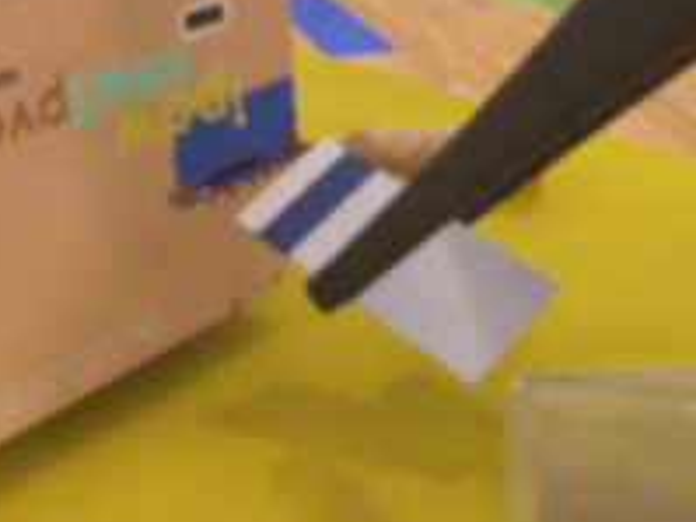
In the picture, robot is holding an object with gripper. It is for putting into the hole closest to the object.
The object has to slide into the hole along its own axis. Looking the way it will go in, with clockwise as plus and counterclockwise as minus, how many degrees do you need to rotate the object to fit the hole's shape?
+22°
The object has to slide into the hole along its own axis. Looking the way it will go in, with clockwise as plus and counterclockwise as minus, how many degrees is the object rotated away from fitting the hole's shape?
-22°
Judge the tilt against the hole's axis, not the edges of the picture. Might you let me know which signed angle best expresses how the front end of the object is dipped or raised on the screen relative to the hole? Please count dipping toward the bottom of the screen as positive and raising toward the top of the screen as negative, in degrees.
-18°
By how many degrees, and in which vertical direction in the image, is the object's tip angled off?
18° up
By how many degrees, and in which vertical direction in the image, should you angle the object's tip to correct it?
18° down
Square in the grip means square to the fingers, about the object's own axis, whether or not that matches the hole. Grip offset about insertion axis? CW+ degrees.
-22°
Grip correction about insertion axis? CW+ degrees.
+22°
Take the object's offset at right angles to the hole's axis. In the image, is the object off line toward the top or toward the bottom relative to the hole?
Toward the top
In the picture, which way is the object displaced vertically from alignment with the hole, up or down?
Up
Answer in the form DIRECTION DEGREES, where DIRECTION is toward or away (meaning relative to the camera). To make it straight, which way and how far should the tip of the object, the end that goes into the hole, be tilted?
away 11
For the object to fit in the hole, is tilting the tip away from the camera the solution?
Yes
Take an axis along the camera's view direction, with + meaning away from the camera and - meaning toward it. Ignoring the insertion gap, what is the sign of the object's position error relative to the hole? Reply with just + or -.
+
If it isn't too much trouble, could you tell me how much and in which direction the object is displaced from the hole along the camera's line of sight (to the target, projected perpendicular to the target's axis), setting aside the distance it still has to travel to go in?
2.5 mm away from the camera
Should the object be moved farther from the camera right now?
No
